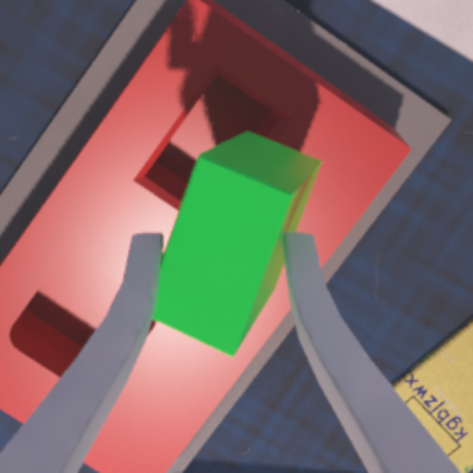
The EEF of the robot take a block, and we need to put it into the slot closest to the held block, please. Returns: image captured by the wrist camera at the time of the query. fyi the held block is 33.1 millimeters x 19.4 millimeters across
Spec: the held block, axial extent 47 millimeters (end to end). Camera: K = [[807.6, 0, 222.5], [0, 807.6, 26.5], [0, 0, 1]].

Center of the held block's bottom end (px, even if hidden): [261, 208]
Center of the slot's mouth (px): [212, 149]
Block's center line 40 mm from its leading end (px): [223, 247]
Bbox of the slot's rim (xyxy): [143, 75, 281, 221]
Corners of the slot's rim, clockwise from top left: [217, 75], [281, 119], [206, 221], [143, 178]
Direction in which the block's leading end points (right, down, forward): [0.23, 0.03, 0.97]
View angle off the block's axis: 15°
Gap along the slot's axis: 18.2 mm
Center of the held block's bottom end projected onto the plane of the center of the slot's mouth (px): [258, 184]
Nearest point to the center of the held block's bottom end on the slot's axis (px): [211, 170]

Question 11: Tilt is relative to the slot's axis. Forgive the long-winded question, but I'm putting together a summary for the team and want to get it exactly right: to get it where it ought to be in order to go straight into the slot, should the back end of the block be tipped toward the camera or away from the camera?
Away

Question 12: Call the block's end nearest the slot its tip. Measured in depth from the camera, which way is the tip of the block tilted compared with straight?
Away from the camera

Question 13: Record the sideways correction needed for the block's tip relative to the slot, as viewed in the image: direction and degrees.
Left, 13°

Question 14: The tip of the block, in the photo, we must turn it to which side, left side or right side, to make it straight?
left

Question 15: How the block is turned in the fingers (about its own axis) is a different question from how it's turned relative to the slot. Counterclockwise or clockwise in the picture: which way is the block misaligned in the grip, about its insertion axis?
clockwise

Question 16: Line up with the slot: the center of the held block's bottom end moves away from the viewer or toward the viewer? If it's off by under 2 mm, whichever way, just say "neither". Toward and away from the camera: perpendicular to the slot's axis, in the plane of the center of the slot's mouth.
Toward

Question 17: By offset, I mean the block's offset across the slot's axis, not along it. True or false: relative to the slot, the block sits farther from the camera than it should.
True

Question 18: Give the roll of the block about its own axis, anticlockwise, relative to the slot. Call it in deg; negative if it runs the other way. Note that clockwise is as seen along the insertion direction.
+16

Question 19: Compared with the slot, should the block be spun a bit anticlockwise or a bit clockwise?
clockwise

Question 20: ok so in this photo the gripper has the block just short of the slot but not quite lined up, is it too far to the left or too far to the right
too far to the right

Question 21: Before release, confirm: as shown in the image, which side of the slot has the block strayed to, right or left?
Right
